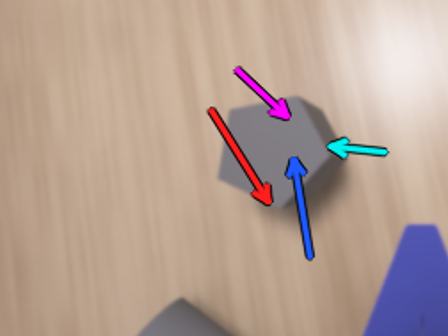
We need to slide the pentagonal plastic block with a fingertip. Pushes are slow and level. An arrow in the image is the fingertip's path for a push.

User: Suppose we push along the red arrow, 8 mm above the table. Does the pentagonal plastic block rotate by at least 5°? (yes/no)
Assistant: yes
